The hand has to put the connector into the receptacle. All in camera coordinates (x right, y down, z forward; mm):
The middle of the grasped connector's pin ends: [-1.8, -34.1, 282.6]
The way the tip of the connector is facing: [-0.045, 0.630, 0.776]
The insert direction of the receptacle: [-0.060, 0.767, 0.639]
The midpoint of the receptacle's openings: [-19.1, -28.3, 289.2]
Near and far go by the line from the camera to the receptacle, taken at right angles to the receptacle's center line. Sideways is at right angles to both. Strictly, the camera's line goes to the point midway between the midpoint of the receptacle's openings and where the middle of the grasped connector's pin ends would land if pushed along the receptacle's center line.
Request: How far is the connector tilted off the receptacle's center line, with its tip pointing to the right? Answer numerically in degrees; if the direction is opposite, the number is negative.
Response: +1
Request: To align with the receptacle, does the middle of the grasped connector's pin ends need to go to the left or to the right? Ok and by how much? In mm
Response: 17 mm left
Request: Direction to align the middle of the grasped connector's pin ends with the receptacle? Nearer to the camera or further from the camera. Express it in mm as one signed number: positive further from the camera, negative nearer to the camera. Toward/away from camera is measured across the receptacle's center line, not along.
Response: +2
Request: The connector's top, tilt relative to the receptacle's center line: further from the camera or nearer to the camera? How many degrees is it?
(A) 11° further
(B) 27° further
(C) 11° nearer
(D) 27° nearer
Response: C
